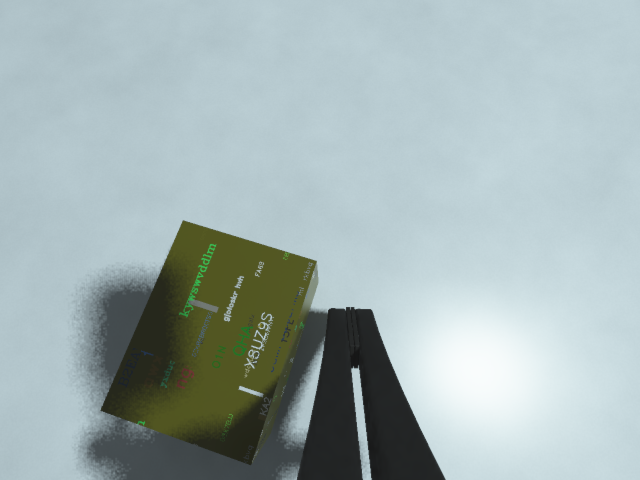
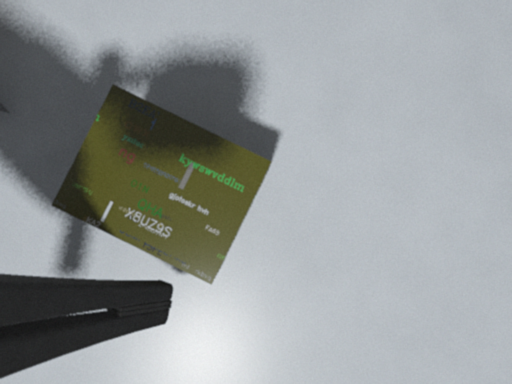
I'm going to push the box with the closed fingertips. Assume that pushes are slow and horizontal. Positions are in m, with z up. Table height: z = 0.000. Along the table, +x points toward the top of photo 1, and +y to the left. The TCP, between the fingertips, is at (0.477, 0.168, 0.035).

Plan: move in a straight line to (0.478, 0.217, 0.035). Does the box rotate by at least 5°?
Yes
